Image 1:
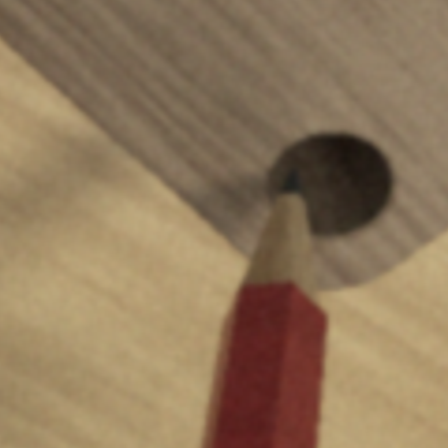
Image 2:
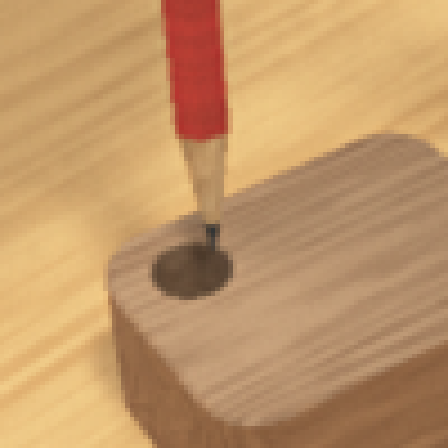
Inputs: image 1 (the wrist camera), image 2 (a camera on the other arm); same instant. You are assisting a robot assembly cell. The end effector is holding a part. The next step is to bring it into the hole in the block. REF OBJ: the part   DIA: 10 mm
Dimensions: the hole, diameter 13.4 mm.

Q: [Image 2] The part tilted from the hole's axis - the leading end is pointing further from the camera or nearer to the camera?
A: nearer
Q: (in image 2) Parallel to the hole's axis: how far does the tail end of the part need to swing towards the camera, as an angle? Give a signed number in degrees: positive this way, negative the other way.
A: 9
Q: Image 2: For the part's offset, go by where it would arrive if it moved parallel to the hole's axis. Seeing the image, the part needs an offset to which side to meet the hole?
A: The left
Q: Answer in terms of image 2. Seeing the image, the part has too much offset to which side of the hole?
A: The right
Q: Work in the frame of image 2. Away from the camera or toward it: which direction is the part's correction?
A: Toward the camera.
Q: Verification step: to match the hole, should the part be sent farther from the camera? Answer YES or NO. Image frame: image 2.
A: NO
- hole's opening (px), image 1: [330, 187]
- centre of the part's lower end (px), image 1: [294, 171]
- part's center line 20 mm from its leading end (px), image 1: [277, 298]
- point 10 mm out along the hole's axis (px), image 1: [340, 245]
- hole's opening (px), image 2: [192, 268]
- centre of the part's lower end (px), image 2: [214, 248]
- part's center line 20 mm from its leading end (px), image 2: [204, 142]
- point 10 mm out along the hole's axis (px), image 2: [186, 223]
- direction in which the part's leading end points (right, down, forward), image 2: [0.03, 0.85, 0.53]
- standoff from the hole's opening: 1 mm
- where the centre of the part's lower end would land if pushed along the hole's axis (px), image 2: [214, 253]
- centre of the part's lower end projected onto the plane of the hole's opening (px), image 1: [293, 165]
